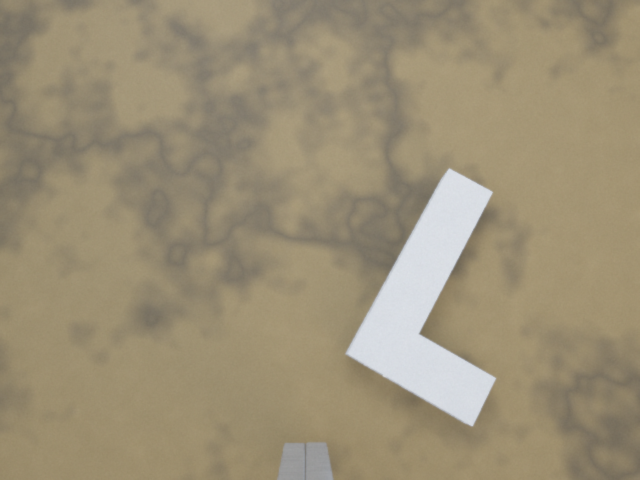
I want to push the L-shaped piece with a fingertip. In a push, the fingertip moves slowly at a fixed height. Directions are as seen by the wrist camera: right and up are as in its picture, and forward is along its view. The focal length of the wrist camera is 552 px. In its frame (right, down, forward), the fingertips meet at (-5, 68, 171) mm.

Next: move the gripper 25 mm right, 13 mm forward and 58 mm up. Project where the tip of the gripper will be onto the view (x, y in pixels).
(381, 269)

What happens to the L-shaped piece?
It slides, and turns clockwise by about 35° (seen from above).
